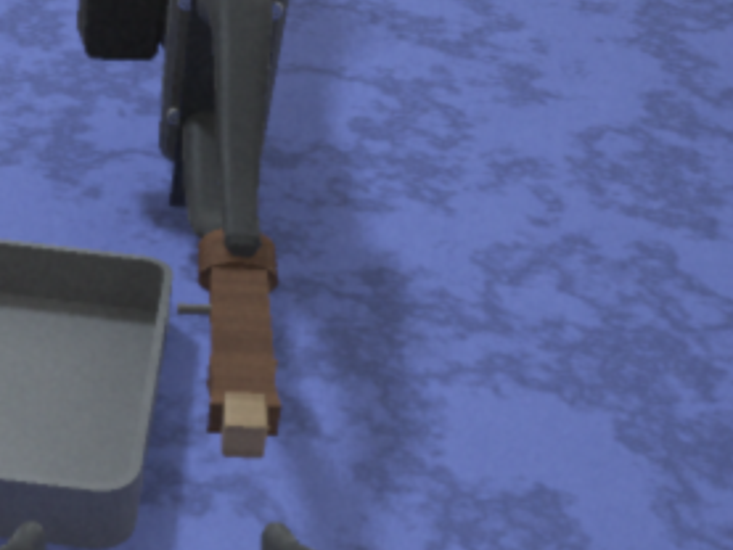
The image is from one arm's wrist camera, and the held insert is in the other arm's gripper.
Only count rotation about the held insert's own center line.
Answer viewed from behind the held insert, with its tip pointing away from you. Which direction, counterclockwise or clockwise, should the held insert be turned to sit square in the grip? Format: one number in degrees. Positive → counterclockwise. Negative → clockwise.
3
